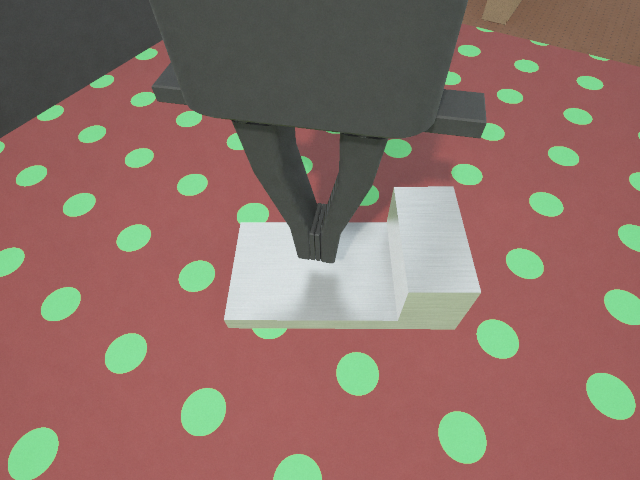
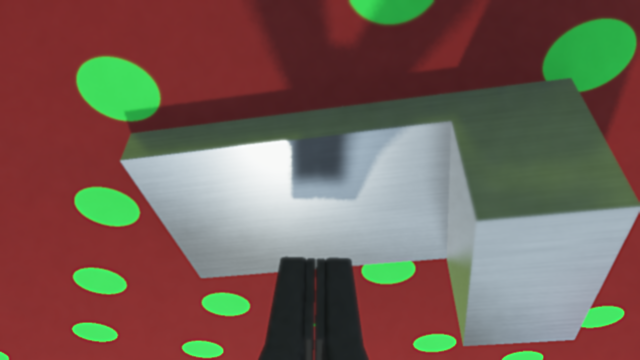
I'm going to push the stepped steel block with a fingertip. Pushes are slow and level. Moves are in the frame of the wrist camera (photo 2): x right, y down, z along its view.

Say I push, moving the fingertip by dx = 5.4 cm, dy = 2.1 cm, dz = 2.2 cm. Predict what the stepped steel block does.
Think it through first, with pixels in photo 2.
The push goes from (315, 276) to (494, 330).
In photo 2, it goes mostly right.
The center of mass is at (417, 213). Projected to the push's height, it's at (425, 266).
The push's line passes below the center of mass.
Pushing right, below the center of mass, turns it counterclockwise.
Answer: It slides, and turns counterclockwise by about 20° (seen from above).
